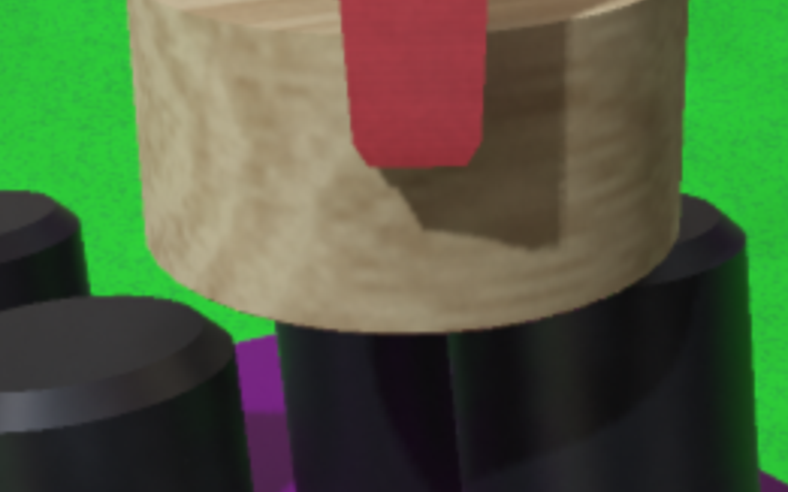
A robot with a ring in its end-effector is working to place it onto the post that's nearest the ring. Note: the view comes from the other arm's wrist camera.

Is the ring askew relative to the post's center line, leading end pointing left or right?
Left
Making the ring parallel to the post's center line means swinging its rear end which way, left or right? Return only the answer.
Left
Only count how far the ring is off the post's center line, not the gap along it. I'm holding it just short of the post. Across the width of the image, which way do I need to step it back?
To the right.
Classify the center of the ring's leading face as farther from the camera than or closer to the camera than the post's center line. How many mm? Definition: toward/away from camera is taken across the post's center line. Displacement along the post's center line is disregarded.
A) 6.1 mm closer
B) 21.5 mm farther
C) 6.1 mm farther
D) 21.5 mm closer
A
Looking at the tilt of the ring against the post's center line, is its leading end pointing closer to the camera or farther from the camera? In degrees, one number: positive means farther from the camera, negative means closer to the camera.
8
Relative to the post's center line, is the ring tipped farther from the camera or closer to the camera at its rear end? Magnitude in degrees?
Closer, 8°
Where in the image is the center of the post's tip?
(590, 221)
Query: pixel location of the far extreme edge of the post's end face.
(581, 189)
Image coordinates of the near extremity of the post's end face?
(599, 258)
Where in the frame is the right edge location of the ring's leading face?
(677, 213)
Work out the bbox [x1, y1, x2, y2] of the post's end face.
[462, 187, 719, 259]
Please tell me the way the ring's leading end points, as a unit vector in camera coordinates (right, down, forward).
[0.01, 0.92, 0.39]
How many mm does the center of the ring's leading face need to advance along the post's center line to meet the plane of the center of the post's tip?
3.3 mm
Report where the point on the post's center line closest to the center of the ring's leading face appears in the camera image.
(586, 181)
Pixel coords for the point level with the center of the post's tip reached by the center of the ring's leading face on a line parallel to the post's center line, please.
(416, 258)
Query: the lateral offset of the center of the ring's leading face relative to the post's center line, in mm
15.2 mm
